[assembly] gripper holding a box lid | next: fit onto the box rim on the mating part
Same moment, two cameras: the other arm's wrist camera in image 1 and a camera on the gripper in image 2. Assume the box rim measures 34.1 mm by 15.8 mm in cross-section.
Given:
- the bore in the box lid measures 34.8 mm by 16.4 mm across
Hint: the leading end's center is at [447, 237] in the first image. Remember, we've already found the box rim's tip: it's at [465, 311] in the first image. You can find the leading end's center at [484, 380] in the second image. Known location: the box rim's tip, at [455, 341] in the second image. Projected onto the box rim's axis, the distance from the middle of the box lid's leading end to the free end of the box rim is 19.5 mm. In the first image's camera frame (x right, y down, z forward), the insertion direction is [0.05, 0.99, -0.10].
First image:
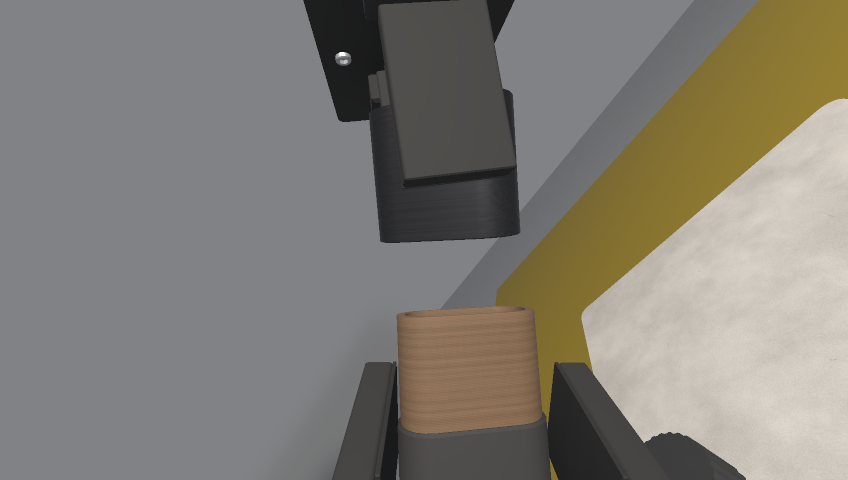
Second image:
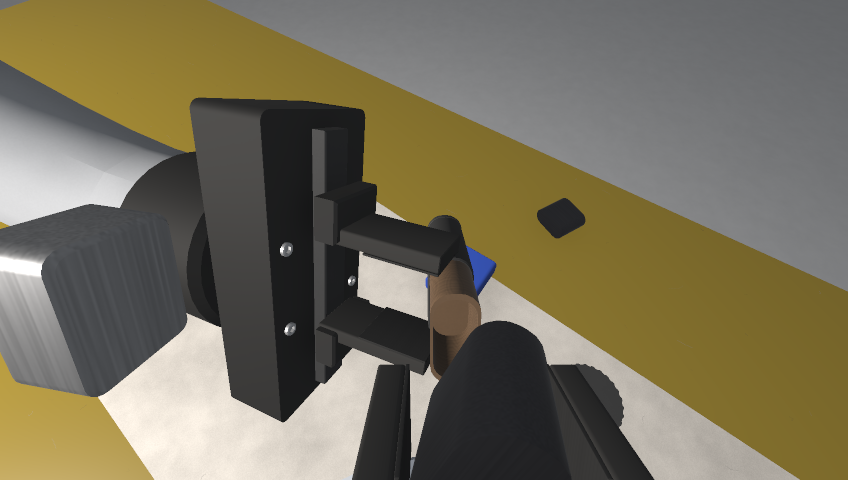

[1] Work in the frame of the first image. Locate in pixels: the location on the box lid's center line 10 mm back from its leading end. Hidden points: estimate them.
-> [445, 200]

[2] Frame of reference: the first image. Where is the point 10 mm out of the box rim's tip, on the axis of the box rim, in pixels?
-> [462, 271]

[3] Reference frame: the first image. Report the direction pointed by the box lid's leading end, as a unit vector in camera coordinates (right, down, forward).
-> [0.08, 0.99, 0.09]

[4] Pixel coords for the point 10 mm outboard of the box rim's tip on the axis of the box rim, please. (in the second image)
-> [457, 362]

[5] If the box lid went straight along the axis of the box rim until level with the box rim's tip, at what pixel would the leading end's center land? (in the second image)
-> [474, 335]

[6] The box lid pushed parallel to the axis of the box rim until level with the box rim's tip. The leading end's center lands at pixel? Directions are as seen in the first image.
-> [451, 309]

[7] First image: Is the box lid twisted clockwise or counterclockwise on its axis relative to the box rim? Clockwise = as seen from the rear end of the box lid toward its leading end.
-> Clockwise

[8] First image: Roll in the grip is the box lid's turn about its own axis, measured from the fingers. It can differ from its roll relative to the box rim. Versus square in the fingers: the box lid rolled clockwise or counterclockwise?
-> Clockwise

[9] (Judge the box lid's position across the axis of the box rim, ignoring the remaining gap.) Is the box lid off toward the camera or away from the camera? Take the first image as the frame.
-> away from the camera

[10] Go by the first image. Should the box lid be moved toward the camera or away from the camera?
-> toward the camera

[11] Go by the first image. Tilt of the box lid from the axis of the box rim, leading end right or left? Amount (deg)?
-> Right, 1°

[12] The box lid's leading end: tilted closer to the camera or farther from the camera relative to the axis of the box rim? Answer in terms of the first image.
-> Farther

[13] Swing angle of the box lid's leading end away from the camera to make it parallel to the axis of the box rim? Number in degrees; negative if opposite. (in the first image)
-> -11

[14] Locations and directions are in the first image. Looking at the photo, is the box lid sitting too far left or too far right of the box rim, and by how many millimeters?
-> Too far left, 3.4 mm

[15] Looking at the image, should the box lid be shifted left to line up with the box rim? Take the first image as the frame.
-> No

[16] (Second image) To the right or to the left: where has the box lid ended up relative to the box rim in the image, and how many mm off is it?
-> To the right, 6.5 mm

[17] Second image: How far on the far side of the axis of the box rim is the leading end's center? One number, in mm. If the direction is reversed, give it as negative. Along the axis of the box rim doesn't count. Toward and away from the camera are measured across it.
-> -1.1

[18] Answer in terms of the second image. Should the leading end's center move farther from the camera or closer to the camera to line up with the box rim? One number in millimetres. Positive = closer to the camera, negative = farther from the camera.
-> -1.1
